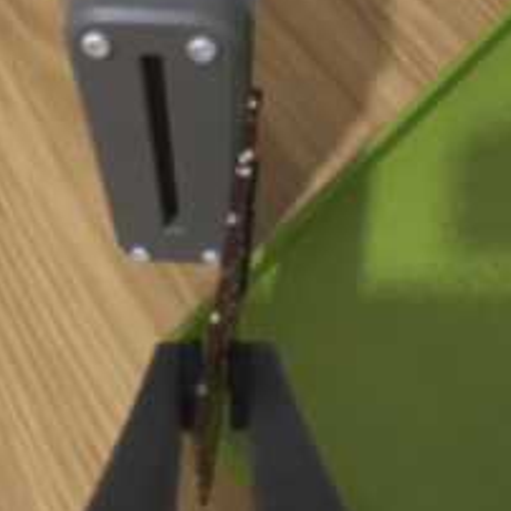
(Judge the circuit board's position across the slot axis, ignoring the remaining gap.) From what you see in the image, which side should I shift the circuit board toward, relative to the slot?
The left

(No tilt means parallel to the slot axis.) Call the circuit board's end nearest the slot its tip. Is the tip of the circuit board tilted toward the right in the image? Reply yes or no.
yes
